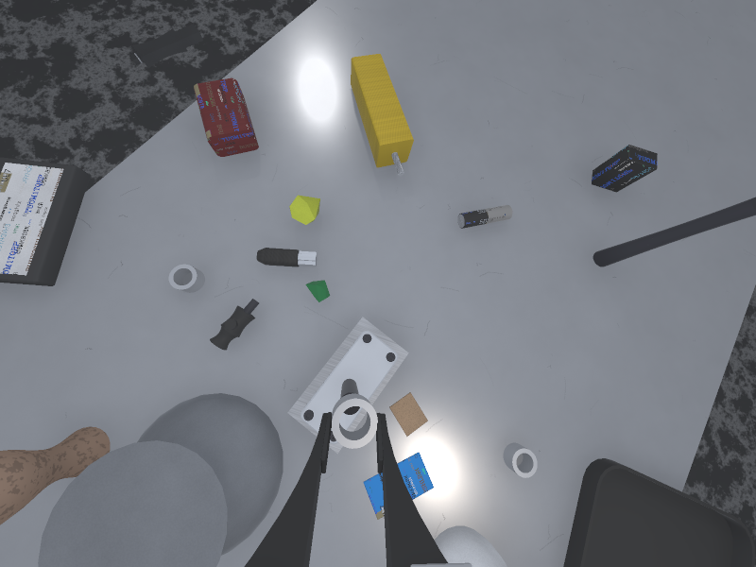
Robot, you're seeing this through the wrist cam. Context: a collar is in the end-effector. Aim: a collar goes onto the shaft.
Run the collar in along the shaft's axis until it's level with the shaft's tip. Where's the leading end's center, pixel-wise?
[352, 415]

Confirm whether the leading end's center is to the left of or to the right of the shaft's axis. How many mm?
1.3 mm right

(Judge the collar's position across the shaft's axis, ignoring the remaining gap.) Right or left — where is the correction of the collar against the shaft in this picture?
Left

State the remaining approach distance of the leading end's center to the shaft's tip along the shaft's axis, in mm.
Hard to tell from nearly end-on: probably 0 to 4 mm. A look from the side would help.

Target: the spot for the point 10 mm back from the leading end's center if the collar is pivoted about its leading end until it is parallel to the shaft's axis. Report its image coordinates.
[353, 421]

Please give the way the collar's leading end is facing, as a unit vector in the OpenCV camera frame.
[-0.16, 0.21, 0.96]

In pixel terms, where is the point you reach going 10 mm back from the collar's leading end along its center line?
[354, 421]

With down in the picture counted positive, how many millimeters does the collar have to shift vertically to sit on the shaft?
-5.5 mm

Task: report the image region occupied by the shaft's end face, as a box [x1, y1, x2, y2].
[339, 392, 360, 414]

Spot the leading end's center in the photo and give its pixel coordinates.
[352, 415]

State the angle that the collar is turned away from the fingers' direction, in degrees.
35

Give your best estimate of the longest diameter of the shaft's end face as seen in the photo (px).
23

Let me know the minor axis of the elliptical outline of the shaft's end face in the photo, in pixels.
21
